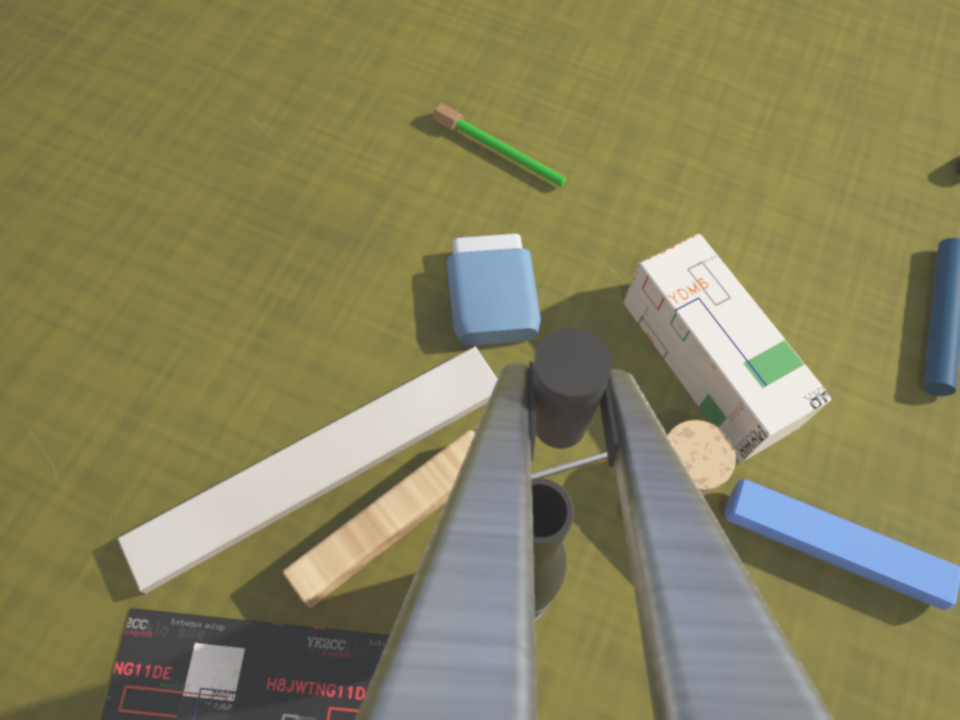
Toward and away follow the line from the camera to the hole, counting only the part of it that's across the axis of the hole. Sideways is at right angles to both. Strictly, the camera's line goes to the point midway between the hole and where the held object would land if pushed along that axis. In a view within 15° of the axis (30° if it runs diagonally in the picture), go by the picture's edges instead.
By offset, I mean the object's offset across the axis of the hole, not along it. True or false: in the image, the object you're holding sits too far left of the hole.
True

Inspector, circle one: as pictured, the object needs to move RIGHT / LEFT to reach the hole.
Right

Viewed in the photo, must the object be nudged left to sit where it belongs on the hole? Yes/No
No

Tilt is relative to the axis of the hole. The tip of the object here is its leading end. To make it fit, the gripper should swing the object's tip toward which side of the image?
Left

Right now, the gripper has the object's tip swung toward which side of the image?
Right

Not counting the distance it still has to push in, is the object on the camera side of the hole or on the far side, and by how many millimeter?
On the far side, 6.0 mm.

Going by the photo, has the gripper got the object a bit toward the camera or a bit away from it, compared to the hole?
A bit away from the camera, 6.0 mm.
